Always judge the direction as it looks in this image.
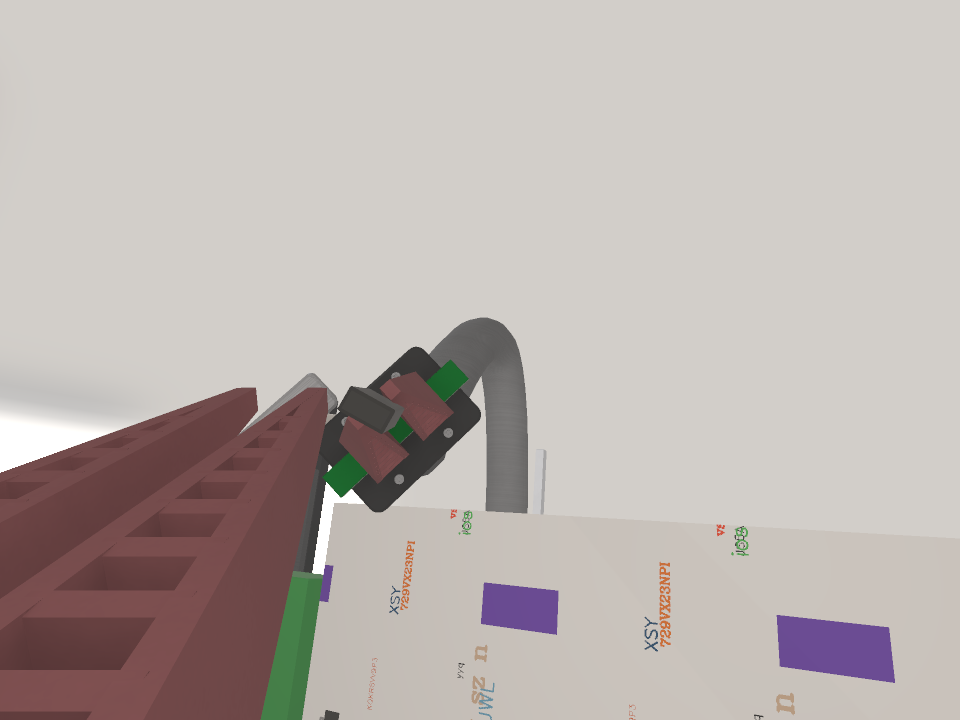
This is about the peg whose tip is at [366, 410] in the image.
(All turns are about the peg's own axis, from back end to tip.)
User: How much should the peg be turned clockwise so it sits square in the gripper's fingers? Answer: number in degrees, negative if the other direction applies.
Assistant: +18
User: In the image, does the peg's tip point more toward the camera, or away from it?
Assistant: toward
